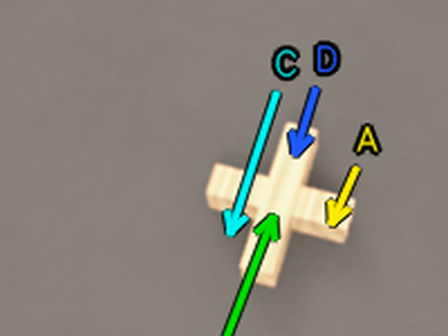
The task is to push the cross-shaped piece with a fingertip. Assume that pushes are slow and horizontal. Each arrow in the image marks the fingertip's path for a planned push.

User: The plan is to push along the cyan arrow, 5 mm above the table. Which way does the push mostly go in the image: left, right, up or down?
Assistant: down

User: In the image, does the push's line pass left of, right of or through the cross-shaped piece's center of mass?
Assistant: Left of it

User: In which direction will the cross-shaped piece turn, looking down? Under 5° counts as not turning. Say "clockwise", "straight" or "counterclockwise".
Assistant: counterclockwise
